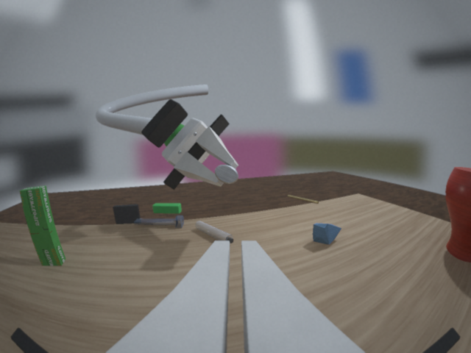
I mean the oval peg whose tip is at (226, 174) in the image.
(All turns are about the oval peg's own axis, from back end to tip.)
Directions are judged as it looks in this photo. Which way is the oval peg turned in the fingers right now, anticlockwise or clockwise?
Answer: Anticlockwise
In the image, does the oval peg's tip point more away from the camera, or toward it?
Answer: Toward
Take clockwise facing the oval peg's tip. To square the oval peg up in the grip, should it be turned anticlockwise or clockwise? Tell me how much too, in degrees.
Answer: Clockwise, 15°
